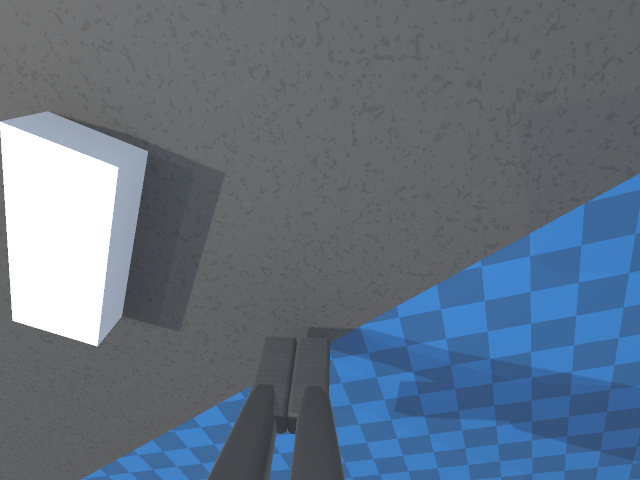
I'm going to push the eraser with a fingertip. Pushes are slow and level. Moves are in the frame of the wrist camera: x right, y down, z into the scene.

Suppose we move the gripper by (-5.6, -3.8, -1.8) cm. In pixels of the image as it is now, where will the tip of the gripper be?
(65, 216)

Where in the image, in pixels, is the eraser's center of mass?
(75, 242)

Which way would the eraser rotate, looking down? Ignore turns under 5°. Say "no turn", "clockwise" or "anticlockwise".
anticlockwise
